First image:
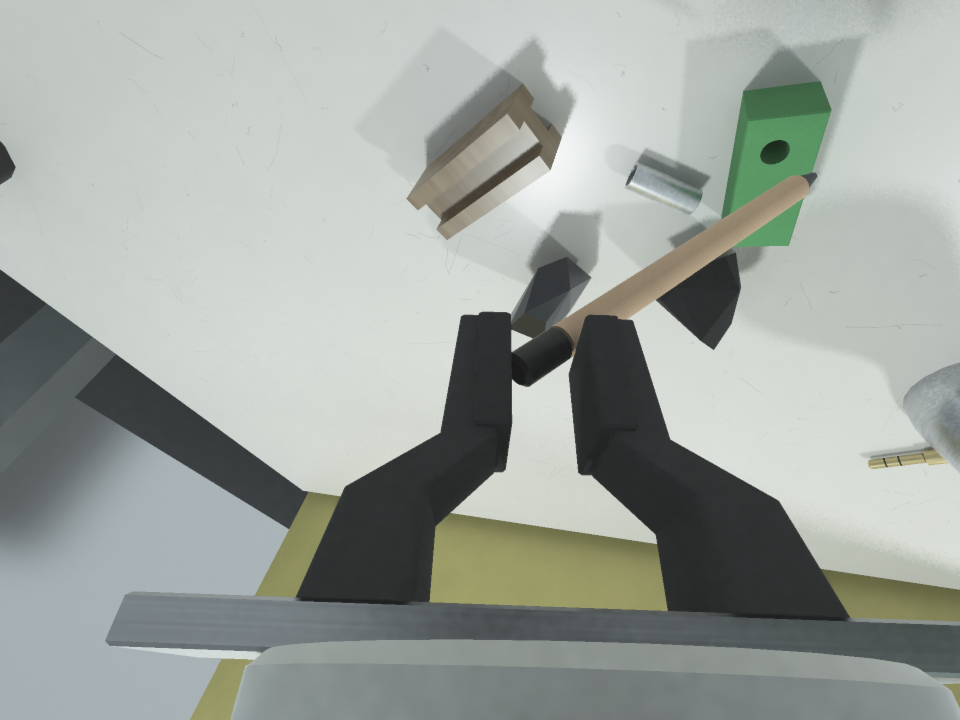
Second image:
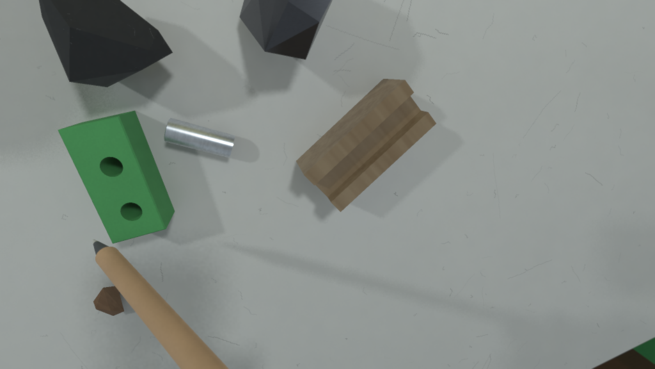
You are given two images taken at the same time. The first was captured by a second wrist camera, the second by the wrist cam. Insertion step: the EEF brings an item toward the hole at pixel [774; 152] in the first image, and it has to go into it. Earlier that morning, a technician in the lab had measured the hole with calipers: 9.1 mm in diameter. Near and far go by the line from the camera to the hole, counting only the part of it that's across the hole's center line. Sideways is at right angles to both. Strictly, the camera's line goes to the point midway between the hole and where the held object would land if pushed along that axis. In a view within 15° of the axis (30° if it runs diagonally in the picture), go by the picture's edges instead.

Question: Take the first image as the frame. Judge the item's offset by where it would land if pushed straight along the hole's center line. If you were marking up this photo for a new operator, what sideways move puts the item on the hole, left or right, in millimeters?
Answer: Left, 10.4 mm
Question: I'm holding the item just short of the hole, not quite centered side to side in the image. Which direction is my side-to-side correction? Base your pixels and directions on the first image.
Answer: Leftward.
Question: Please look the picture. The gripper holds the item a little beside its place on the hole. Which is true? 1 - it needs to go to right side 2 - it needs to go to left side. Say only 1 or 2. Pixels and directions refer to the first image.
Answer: 2
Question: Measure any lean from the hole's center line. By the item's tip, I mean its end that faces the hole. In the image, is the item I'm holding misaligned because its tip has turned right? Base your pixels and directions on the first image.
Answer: Yes
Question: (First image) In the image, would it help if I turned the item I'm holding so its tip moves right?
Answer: No
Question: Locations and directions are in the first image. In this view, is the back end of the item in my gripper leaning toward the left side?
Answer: Yes
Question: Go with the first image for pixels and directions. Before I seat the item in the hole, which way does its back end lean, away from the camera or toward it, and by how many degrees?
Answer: Toward the camera, by 25 degrees.
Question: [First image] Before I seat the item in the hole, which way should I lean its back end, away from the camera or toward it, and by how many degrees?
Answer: Away from the camera, by 25 degrees.
